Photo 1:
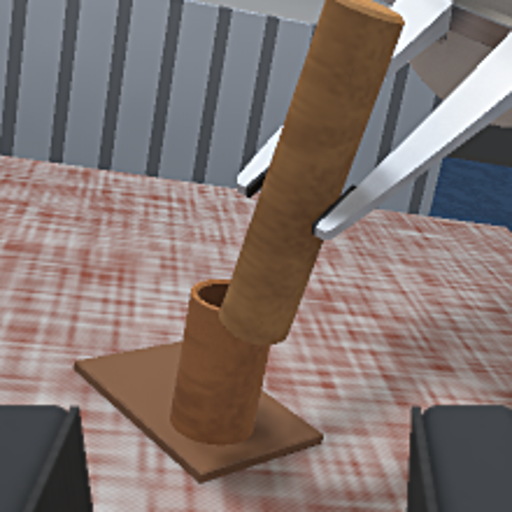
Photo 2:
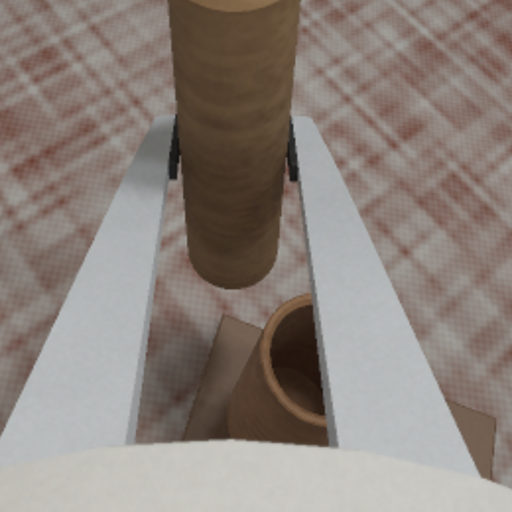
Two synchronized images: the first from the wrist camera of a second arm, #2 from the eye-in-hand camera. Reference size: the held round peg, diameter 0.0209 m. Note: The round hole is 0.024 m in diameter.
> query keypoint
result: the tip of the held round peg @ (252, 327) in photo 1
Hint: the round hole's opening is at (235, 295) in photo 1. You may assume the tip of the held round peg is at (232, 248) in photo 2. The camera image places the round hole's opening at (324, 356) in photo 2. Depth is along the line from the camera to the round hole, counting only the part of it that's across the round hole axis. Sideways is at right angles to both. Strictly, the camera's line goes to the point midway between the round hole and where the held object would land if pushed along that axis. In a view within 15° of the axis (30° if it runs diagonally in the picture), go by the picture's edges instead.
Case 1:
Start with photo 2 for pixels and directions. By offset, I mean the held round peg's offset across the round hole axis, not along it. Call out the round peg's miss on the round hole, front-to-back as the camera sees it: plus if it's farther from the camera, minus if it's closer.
+10.0 mm
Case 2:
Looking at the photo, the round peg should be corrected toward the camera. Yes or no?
Yes
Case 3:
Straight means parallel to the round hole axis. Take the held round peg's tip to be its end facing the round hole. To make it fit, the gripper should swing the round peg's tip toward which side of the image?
Left
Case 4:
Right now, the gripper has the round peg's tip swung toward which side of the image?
Right
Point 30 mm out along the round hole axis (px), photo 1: (251, 207)
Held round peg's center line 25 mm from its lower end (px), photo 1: (279, 253)
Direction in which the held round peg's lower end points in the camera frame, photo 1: [-0.33, 0.88, 0.35]
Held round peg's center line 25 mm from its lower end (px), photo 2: (233, 194)
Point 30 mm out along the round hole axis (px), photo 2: (361, 302)
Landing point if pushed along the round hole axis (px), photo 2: (230, 254)
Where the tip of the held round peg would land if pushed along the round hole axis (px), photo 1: (250, 337)
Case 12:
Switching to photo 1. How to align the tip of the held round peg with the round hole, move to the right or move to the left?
Left
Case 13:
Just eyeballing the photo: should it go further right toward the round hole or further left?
It should go further left.
